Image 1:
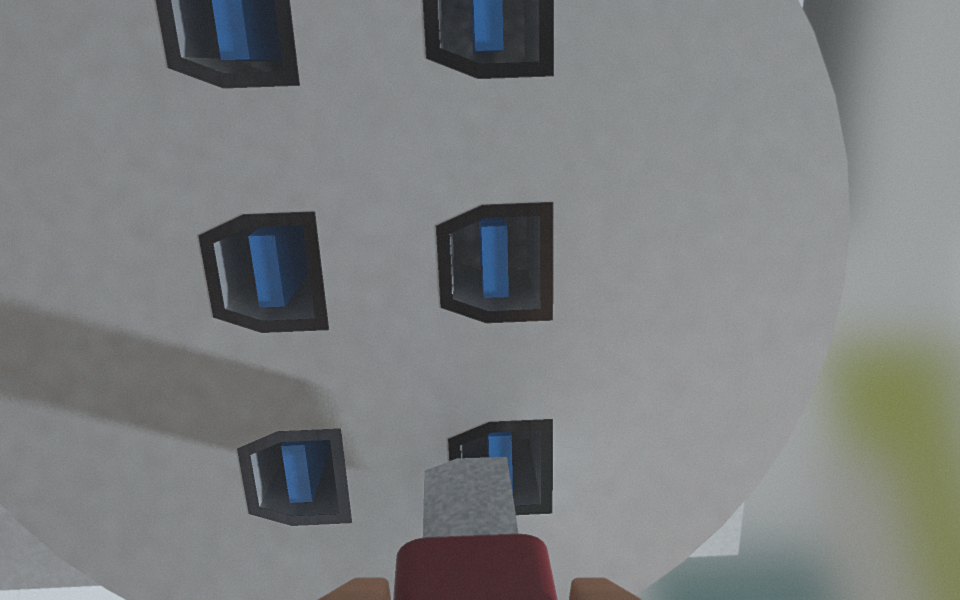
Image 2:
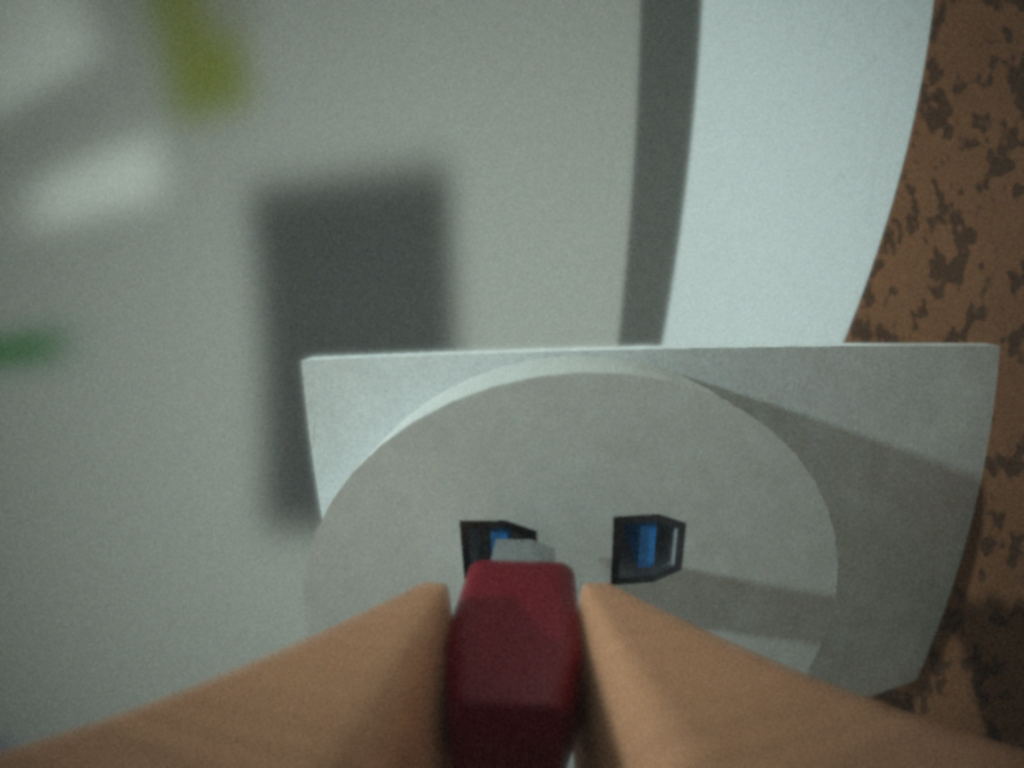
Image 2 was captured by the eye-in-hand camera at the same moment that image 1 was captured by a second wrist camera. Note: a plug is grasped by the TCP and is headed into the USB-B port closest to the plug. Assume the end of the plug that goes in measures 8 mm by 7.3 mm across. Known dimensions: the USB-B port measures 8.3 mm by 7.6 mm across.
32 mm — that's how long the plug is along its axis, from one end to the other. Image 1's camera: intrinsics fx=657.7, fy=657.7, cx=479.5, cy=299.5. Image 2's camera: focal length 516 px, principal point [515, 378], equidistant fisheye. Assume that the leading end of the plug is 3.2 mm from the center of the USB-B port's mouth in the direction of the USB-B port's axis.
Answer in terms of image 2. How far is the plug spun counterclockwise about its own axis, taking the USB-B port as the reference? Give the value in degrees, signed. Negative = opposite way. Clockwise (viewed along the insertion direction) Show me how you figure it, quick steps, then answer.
Across its tip, its midline runs from [496, 566] to [554, 568]
Matched to the USB-B port, that would run from [496, 567] to [554, 567]
So it's rolled about 2° clockwise
Answer: -2

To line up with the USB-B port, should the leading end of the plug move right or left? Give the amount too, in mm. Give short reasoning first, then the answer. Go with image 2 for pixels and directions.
Tip at [525, 567], USB-B port at [499, 555]
Gap along the axis ≈ 3.2 mm
Pushed straight in, it lands at [525, 555]
Its miss has a component of 26.3 px right
Scale that way ≈ 7.65 px/mm
Offset = 26.3 / 7.65 = 3.4 mm
Answer: left, 3.4 mm

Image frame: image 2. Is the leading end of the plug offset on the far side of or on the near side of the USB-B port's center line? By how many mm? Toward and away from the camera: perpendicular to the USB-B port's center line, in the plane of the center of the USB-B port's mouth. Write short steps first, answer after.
Image 2: tip at [525, 567], USB-B port at [499, 555]
Image 1: tip at [465, 492], USB-B port at [501, 469]
Let g be the gap along the axis, d the offset away from image 2's camera, and s the offset to the right in image 2
s ≈ 3.4 mm
In image 2 it looks 1.1 mm out along the axis: 0.5 g + 0.87 d - 0.04 s = 1.1
In image 1 it looks 1.6 mm out along the axis: 0.56 g - 0.82 d - 0.13 s = 1.6
Solving: g = 3.1 mm, d = -0.4 mm
Answer: near side, 0.4 mm

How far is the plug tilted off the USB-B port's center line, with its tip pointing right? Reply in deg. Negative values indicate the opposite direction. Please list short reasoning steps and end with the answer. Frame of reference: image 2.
Tip at [525, 567]
30 mm back along its center line: [508, 736]
If it were straight, that would be at [520, 757]
The difference has a component of 14.4 px left
At about 13.34 px/mm, that's 14.4 / 13.34 = 1.1 mm
Its rear end leans asin(1.1 / 30) = 2° that way, so its tip points right
Answer: 2

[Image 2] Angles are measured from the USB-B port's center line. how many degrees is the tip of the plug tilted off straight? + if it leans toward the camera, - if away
-5°

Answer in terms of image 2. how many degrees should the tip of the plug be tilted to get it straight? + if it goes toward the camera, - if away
+5°
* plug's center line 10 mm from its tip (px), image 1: [470, 579]
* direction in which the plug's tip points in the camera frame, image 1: [-0.06, -0.41, 0.91]
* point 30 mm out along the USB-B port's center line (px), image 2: [479, 728]
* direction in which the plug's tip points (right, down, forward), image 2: [0.06, -0.09, 0.99]
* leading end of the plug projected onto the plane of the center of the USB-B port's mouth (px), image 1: [465, 471]

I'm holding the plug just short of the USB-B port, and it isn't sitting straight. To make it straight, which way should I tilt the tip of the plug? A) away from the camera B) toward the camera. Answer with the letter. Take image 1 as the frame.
A

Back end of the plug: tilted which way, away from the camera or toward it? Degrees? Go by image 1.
Away from the camera, 5°
